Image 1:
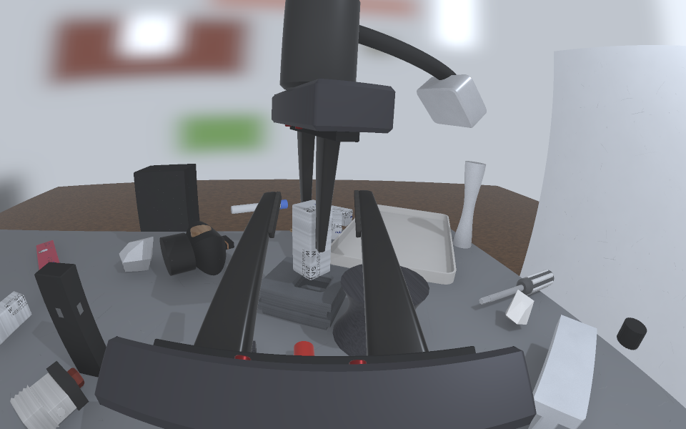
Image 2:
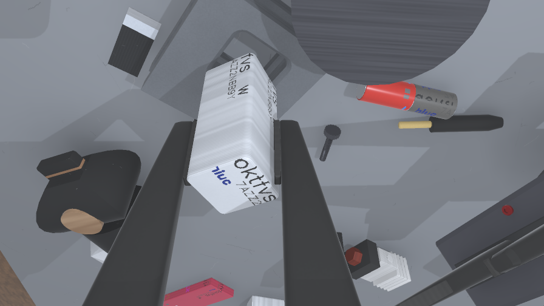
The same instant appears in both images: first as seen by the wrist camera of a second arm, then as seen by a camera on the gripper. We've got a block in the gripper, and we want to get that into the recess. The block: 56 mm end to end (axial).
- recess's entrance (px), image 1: (313, 280)
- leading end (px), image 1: (311, 270)
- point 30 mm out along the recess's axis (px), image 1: (313, 248)
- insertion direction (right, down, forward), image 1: [-0.06, 0.95, 0.30]
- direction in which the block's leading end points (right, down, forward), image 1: [-0.05, 0.94, 0.33]
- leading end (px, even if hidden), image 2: (241, 82)
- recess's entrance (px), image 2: (248, 69)
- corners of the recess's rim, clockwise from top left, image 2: (240, 31), (290, 64), (255, 101), (207, 73)
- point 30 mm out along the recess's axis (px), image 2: (243, 114)
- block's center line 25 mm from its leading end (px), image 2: (238, 122)
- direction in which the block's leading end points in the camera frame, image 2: [-0.01, -0.73, 0.68]
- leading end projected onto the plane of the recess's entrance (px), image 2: (243, 70)
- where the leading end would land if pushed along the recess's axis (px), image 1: (311, 279)

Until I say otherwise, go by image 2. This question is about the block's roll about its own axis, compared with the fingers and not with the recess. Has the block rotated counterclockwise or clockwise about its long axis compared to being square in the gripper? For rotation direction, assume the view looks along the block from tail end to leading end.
counterclockwise

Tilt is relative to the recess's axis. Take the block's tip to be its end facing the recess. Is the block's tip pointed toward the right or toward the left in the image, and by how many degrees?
Toward the left, 2°

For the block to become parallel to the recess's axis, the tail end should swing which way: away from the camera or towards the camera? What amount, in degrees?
1° towards

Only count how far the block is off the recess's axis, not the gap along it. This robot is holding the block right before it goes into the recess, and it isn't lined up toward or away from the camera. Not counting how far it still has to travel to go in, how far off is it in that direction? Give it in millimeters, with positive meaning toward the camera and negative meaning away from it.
-1.2 mm

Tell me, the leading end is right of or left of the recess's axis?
left

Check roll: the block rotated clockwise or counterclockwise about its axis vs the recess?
clockwise

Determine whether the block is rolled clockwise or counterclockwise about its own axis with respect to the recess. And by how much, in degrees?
27° clockwise
